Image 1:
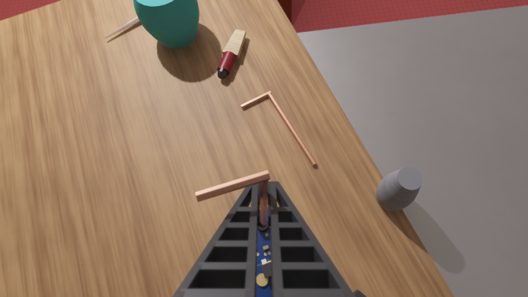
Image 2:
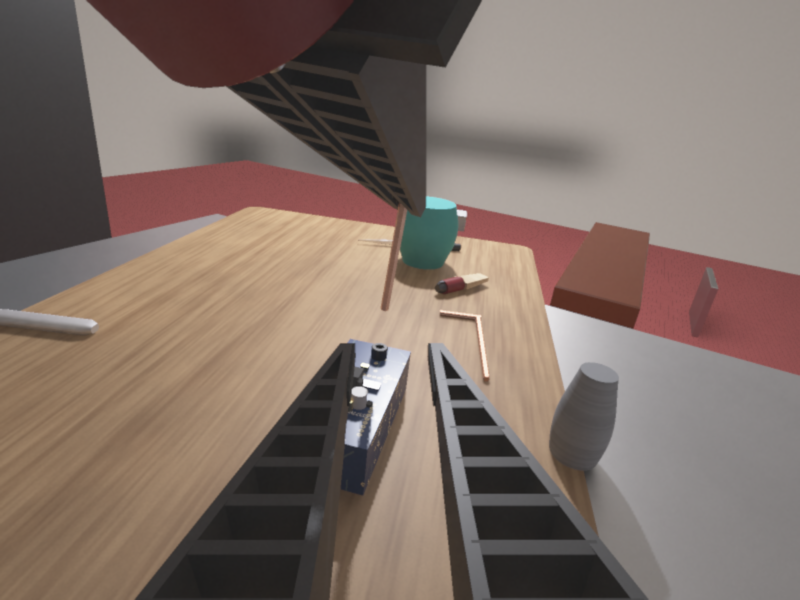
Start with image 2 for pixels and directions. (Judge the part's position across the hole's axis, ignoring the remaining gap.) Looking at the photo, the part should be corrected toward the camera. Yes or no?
No
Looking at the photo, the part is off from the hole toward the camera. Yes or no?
Yes
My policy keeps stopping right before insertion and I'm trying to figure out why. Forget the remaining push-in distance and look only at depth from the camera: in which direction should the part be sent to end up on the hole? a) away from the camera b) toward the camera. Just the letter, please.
a
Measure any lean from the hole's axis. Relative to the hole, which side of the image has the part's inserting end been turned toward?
Left
